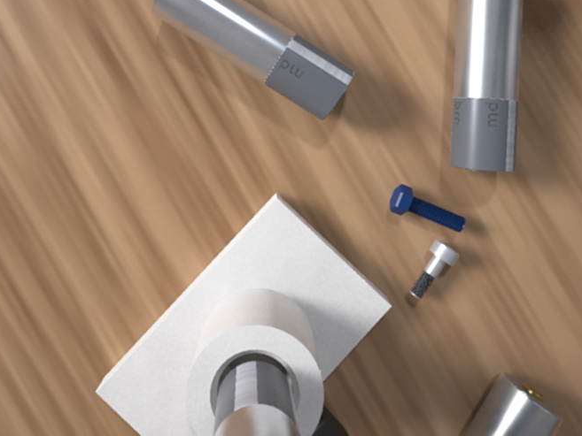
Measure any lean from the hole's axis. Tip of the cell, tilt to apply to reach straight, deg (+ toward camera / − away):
5°
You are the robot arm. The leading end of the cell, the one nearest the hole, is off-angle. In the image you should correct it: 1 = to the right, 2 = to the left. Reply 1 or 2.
1
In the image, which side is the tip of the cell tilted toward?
Left
